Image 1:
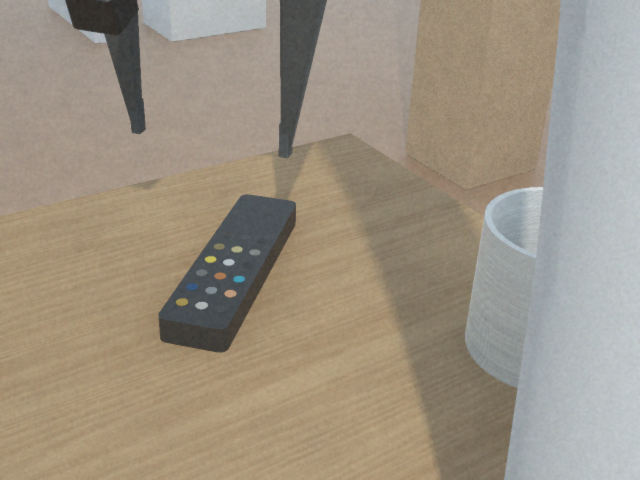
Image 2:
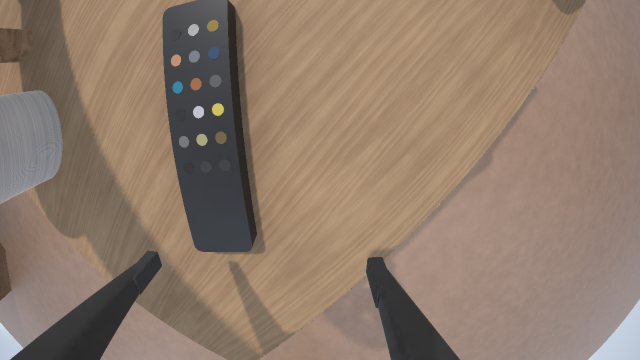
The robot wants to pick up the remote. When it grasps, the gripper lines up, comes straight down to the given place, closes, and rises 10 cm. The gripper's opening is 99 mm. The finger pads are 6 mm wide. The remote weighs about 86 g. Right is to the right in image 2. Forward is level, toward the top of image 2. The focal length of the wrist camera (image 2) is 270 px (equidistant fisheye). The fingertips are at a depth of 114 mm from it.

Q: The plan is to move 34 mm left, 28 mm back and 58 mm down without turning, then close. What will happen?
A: It slips out as the fingers close.

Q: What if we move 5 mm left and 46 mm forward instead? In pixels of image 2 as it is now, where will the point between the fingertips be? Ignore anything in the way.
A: (231, 166)

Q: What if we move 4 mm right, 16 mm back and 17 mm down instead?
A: (271, 270)

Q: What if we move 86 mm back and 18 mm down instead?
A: (277, 348)

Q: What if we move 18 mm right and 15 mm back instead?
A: (297, 292)

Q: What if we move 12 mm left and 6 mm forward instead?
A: (226, 253)

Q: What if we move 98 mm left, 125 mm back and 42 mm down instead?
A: (179, 340)
